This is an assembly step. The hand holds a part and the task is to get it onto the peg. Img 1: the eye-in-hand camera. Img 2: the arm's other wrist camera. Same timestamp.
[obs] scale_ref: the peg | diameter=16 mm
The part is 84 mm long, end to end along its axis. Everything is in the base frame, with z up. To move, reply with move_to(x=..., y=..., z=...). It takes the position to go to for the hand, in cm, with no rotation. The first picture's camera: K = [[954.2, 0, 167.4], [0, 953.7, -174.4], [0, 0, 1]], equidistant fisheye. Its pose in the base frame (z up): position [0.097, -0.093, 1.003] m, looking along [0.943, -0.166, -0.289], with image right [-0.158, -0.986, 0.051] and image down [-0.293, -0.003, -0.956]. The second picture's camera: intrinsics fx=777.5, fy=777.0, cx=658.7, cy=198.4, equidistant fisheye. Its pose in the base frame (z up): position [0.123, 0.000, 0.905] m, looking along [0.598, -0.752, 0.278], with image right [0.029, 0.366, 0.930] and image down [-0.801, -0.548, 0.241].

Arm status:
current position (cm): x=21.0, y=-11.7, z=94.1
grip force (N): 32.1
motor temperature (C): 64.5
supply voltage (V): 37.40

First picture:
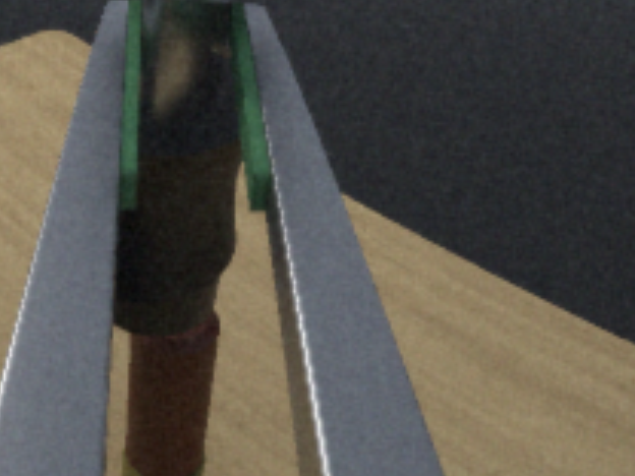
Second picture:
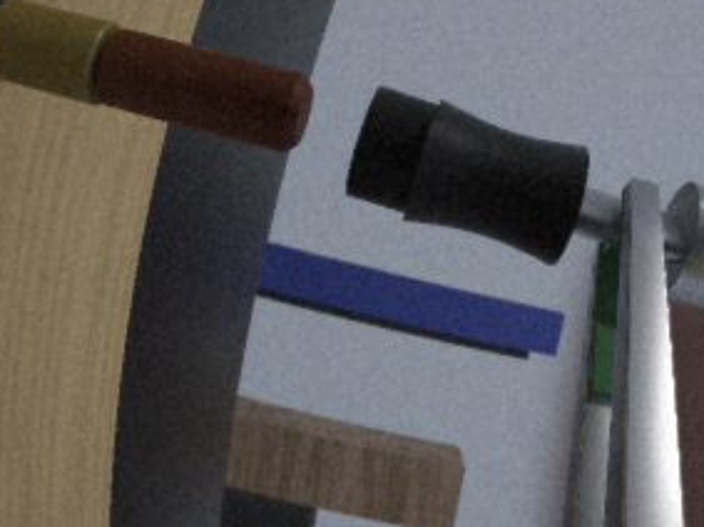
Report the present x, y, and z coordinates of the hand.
x=21.0, y=-11.7, z=94.1
